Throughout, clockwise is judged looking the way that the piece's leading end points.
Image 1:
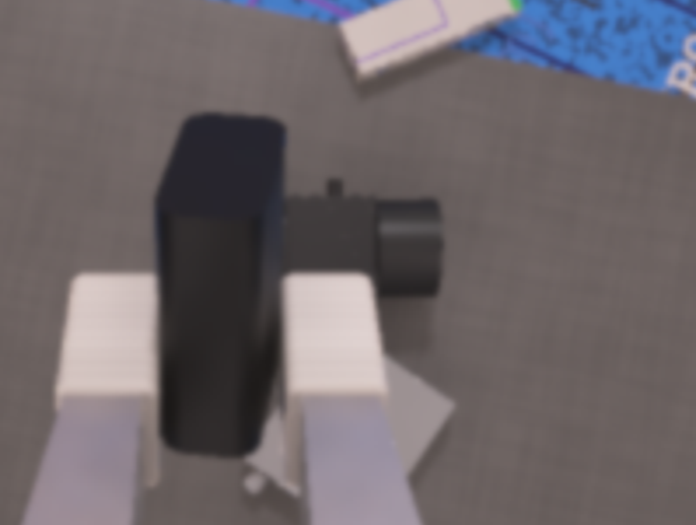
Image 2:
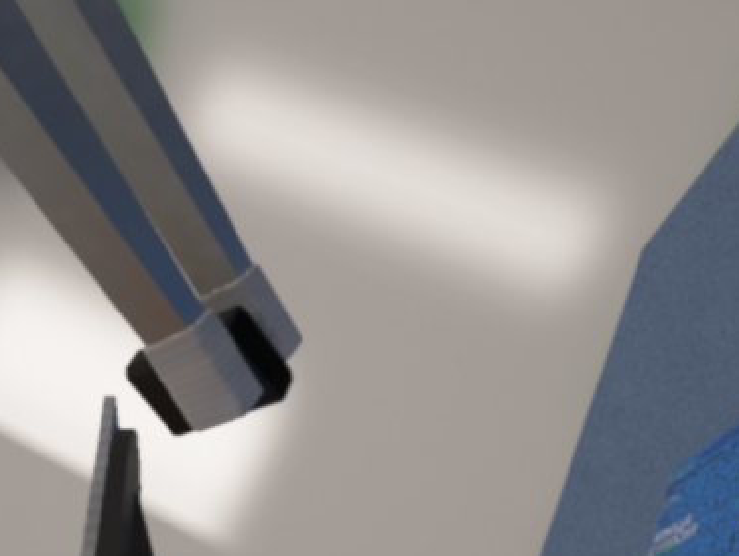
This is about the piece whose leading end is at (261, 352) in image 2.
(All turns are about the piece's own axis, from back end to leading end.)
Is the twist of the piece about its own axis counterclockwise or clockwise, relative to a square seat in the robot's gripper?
clockwise
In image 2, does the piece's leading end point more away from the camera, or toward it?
toward
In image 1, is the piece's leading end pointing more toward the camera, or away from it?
away
